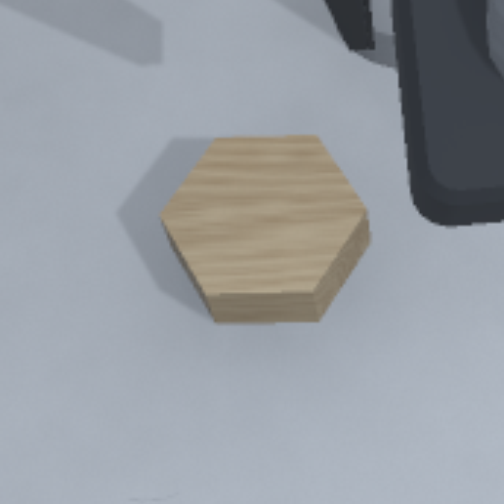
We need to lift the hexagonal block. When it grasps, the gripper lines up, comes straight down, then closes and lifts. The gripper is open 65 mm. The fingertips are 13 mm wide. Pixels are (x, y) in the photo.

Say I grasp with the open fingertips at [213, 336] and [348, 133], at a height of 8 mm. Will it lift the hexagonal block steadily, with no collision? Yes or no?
Yes
